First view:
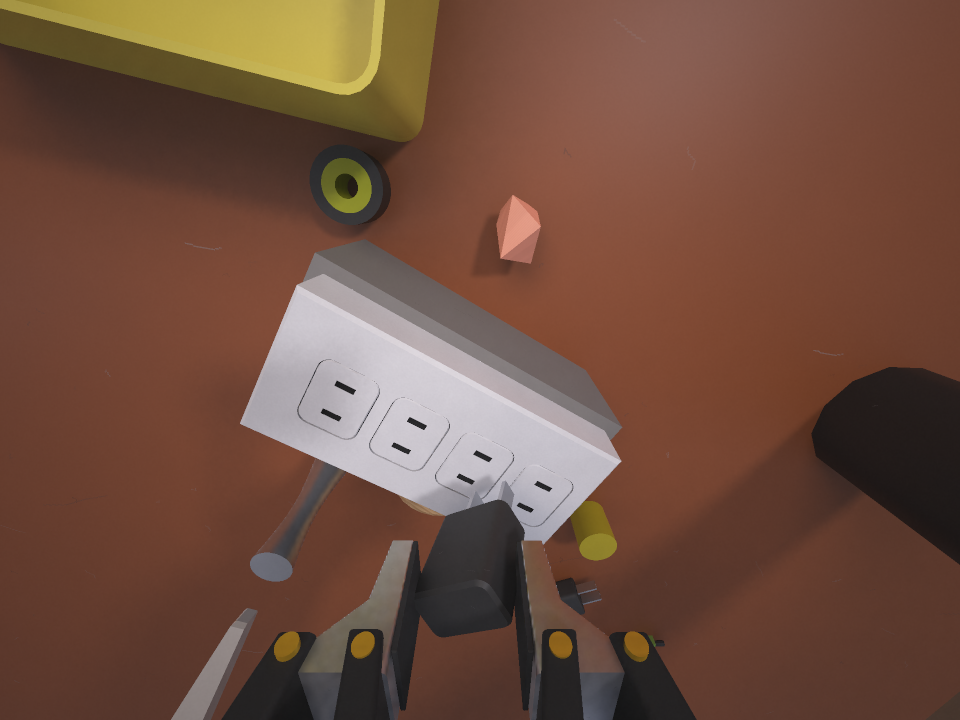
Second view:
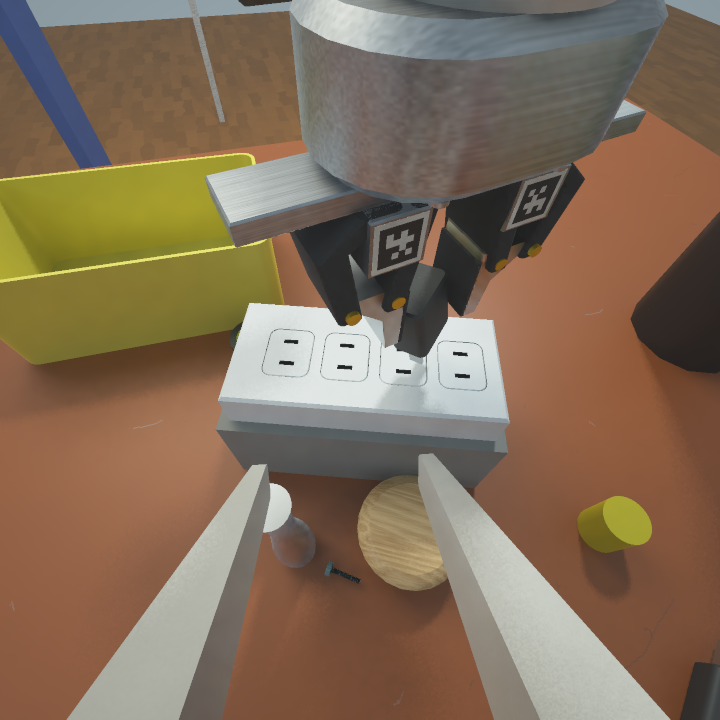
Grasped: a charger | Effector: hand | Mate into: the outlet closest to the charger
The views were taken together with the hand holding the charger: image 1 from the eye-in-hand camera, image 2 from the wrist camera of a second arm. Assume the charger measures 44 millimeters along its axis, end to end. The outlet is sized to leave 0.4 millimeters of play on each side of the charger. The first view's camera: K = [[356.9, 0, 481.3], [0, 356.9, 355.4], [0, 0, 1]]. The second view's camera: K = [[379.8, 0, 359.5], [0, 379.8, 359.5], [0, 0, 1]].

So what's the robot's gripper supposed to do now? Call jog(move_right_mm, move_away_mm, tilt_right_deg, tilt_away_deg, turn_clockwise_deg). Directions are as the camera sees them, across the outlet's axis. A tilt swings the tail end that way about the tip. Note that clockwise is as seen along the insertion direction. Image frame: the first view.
jog(-7.1, -3.8, 13, 3, -28)

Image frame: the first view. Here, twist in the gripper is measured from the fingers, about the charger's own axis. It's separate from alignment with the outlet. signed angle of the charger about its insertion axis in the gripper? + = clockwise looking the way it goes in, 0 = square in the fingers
-31°
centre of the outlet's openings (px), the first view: [474, 467]
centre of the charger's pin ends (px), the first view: [493, 492]
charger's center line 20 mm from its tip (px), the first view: [480, 536]
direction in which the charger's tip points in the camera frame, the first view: [0.23, -0.33, 0.92]
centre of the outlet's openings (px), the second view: [403, 360]
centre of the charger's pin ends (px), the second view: [423, 350]
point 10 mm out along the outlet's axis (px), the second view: [406, 348]
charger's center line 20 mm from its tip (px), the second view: [420, 325]
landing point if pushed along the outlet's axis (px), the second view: [420, 360]
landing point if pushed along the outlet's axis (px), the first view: [492, 475]
